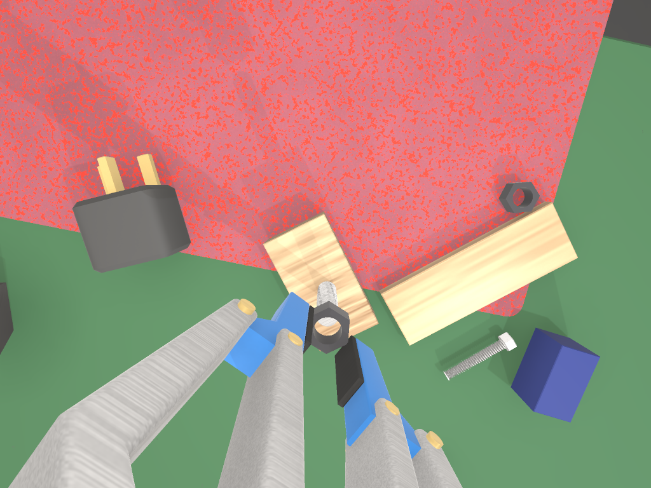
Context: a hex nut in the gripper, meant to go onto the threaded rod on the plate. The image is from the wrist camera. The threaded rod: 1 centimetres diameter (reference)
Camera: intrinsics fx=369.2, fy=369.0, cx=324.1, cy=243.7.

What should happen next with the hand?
It's lined up and straight, so guide it straight on.
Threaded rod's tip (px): (327, 315)
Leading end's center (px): (327, 322)
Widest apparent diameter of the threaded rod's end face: 23 px
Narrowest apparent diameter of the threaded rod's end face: 22 px
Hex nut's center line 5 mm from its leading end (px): (327, 327)
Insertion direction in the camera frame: [0.00, -0.15, 0.99]
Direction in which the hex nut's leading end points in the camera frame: [0.00, -0.15, 0.99]
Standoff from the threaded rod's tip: 8 mm
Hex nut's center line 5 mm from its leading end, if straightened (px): (327, 327)
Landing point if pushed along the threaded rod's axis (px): (327, 315)
